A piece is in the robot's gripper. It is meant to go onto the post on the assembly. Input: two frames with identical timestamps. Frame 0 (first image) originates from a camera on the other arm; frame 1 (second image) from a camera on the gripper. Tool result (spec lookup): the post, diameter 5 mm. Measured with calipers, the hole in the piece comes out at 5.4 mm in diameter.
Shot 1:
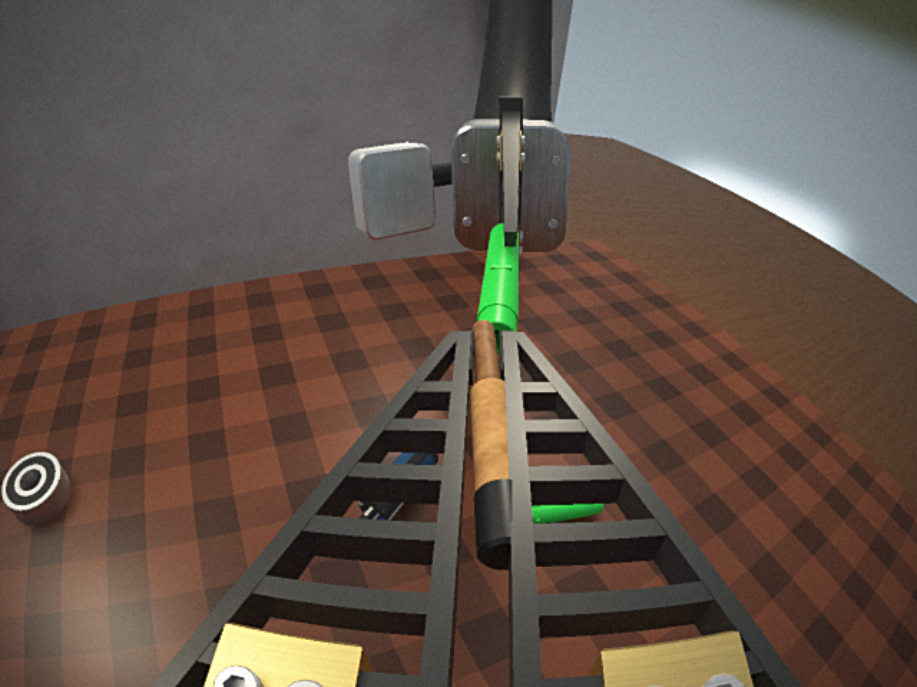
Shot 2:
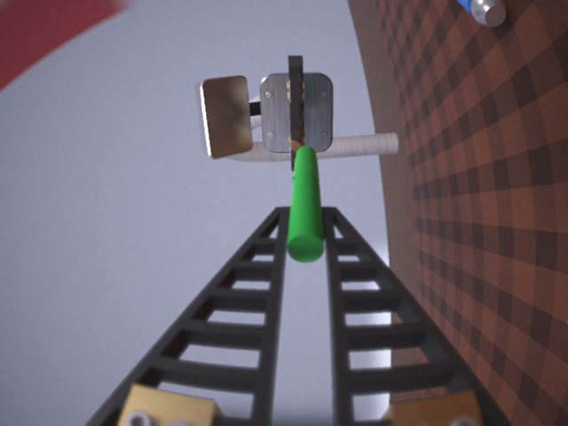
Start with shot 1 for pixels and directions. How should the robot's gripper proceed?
Swing the piece's rear end 7.4 deg to the left, pivoting on its leading end. Shift the piece 2.7 mm to the left and 5.5 mm toward the viewer. Then push it straight on.

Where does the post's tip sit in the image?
[483, 329]

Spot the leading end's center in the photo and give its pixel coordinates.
[496, 339]

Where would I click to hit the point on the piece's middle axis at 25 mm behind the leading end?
[500, 293]

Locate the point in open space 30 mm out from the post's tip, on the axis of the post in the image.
[476, 276]

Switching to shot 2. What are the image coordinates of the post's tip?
[296, 146]

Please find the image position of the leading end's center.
[306, 155]

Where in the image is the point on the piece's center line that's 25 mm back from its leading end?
[306, 176]

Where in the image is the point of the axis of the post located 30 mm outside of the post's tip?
[294, 162]

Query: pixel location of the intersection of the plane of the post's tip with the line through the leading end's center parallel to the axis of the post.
[306, 153]

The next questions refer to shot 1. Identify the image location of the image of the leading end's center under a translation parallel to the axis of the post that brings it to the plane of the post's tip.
[497, 347]

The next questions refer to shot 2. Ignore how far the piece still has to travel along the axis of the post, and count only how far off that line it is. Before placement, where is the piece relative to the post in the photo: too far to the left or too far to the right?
It's too far to the right.
